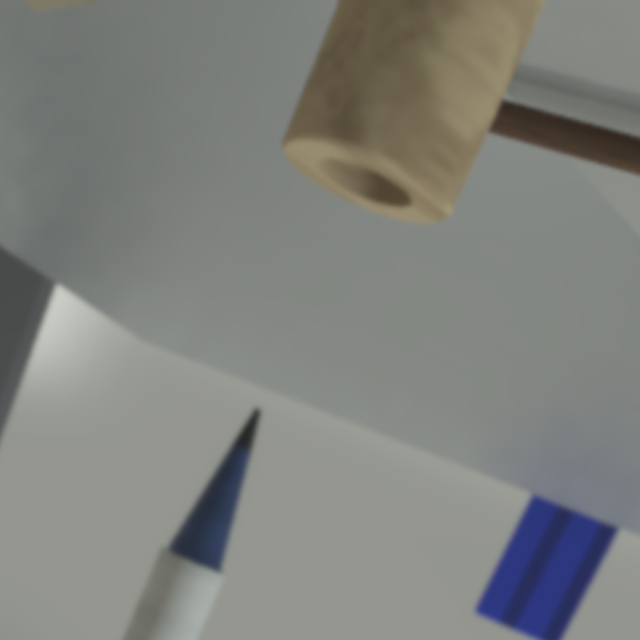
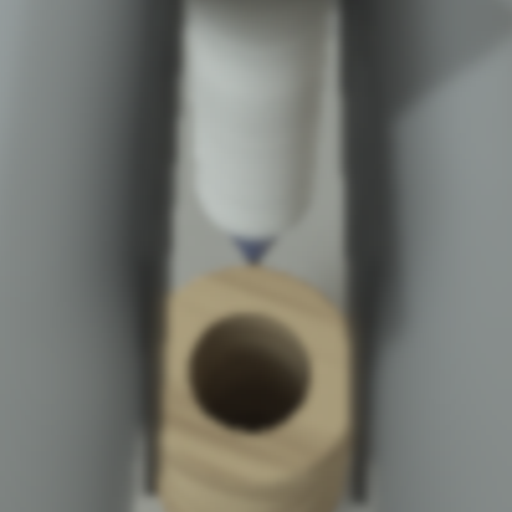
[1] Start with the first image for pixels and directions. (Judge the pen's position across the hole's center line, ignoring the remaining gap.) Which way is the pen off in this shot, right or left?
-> It's off to the left.
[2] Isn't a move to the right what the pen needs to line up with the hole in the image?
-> Yes
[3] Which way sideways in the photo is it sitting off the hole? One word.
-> left
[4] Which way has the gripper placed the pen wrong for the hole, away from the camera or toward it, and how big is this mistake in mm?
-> Away from the camera, 2.2 mm.
